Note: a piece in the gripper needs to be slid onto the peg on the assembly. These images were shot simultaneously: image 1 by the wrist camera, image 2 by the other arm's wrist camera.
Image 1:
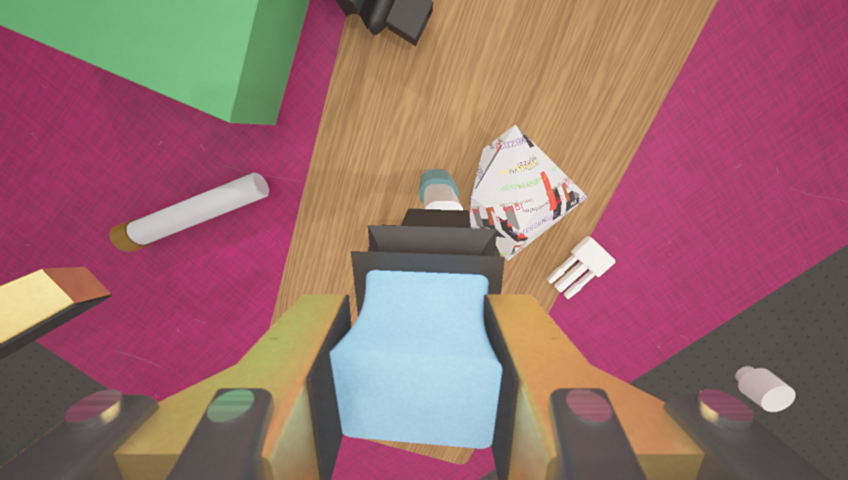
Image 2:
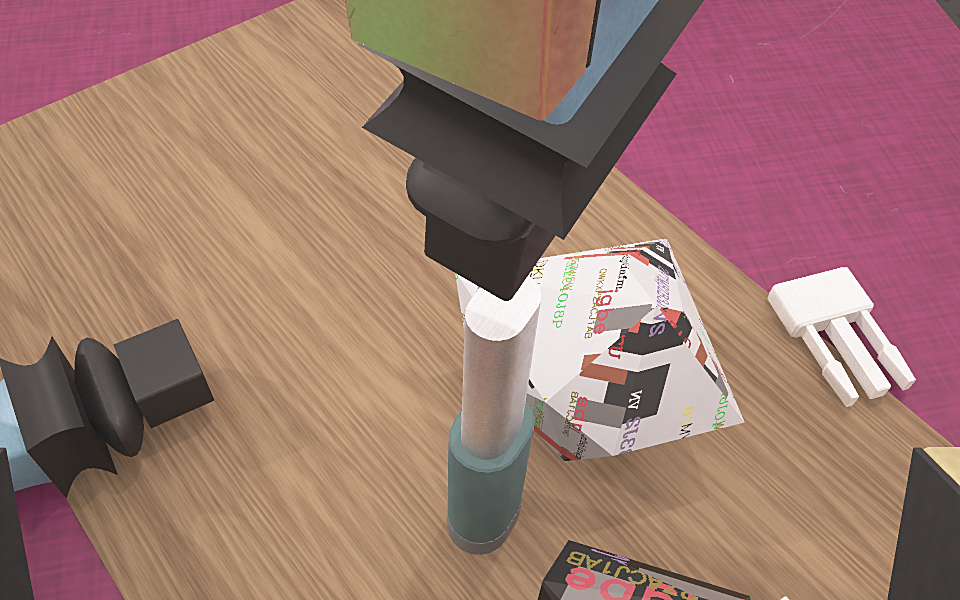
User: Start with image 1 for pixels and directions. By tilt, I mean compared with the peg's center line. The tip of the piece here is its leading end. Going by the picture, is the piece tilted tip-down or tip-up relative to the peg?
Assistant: tip-up
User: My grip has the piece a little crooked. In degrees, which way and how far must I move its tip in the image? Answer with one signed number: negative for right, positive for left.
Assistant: 5°
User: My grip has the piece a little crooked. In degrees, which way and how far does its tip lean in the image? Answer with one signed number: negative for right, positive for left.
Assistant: -5°
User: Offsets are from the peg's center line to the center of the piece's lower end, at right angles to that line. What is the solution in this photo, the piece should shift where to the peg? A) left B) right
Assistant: B
